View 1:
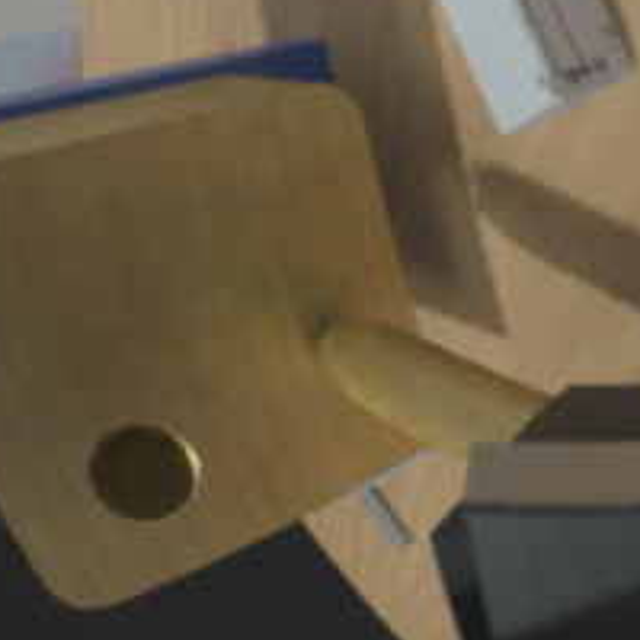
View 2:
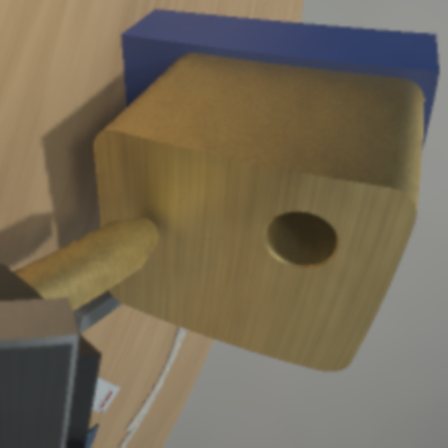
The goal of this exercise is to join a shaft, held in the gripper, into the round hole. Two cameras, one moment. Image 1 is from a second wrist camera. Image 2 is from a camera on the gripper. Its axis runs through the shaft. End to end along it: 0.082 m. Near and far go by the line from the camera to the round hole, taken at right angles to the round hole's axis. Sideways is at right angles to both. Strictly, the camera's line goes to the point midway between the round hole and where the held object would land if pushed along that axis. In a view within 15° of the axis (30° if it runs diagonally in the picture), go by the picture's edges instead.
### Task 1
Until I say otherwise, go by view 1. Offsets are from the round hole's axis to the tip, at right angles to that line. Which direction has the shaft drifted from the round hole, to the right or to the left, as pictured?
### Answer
It has drifted to the right.
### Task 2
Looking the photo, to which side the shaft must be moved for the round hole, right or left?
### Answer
Left
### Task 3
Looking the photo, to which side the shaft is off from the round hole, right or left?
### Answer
Right
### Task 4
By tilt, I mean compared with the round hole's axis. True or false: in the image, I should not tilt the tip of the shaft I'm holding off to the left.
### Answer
True
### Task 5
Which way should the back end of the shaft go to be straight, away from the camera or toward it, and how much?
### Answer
Toward the camera, 15 degrees.
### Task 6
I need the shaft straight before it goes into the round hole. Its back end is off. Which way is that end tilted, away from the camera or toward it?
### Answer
Away from the camera.
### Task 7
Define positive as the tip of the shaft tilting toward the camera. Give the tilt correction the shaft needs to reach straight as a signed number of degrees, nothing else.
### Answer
-15
